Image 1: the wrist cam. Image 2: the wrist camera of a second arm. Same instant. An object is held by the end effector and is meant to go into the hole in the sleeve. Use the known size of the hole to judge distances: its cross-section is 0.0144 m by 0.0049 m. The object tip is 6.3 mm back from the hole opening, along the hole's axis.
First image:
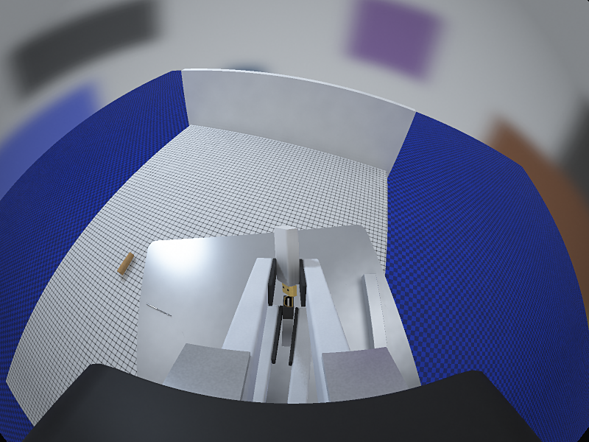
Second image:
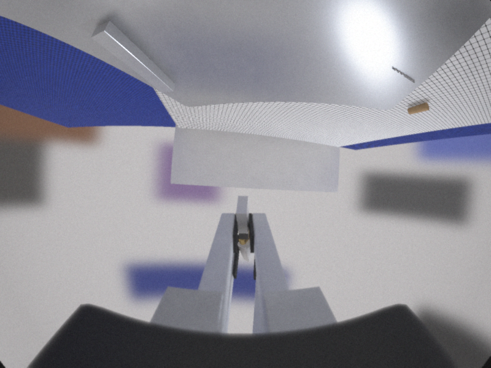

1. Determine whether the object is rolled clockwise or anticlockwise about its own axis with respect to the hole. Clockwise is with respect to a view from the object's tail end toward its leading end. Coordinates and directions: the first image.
Anticlockwise
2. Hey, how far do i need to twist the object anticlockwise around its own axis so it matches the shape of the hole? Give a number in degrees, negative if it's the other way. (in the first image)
-31
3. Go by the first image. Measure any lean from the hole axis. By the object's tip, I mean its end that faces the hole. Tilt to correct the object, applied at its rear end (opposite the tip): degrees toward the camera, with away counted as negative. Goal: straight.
4°
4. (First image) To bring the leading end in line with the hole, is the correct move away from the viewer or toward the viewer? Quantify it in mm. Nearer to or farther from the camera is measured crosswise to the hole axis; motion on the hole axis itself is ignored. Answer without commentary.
0.0 mm
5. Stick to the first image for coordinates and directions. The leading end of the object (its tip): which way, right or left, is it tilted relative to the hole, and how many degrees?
Right, 5°
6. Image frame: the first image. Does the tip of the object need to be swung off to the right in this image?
No.
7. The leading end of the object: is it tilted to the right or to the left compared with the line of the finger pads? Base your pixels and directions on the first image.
Right
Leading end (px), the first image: [288, 293]
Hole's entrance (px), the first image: [288, 301]
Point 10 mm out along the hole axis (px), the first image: [289, 288]
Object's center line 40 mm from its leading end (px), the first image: [286, 237]
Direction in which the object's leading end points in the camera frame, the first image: [0.04, 1.00, 0.08]
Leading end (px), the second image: [244, 235]
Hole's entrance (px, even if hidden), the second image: [244, 231]
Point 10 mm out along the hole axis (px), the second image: [245, 237]
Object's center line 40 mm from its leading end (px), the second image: [249, 251]
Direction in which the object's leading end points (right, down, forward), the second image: [-0.14, -0.70, -0.70]
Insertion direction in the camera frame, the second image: [-0.05, -0.75, -0.66]
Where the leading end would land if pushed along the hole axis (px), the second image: [244, 231]
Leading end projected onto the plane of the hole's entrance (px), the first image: [288, 301]
